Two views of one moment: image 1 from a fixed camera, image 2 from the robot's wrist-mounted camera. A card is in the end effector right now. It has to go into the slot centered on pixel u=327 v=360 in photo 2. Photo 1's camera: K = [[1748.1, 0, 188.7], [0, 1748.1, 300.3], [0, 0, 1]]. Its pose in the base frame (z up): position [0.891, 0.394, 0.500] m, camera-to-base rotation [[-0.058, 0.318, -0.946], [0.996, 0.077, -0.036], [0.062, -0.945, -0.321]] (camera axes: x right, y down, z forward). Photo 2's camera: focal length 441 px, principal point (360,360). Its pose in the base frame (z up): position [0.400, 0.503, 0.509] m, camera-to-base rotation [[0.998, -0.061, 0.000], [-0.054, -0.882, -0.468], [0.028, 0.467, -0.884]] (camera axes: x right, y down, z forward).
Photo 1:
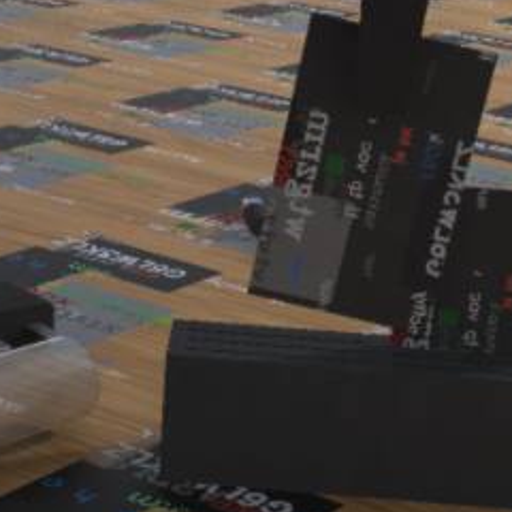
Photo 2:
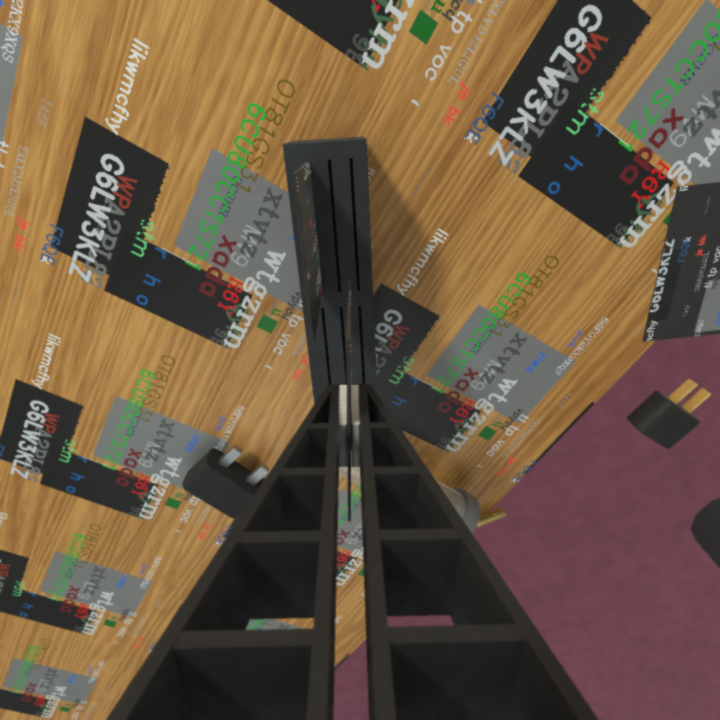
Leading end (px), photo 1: (335,314)
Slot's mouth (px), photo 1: (277,336)
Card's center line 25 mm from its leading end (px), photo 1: (354,235)
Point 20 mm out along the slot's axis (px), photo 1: (282,274)
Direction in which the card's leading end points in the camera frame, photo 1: [-0.20, 0.93, 0.32]
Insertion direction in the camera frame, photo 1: [-0.06, 0.94, 0.32]
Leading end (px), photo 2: (350,339)
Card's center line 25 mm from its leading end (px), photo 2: (349,358)
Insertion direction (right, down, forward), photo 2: [-0.03, -0.47, 0.88]
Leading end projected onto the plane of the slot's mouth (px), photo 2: (349,328)
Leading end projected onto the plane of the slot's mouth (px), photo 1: (331,353)
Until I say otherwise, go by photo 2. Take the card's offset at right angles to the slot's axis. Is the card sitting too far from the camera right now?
No
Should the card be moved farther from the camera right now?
Yes
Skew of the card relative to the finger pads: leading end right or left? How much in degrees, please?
0°
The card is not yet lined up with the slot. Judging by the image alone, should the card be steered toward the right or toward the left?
Toward the left
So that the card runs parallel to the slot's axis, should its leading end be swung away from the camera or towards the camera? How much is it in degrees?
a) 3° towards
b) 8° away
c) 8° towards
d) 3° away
c
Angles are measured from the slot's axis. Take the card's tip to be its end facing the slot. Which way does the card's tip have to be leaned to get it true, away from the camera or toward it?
Toward
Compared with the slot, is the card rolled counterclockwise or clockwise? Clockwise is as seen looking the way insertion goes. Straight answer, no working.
Clockwise
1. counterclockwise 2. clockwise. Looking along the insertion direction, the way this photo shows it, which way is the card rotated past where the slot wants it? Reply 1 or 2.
2
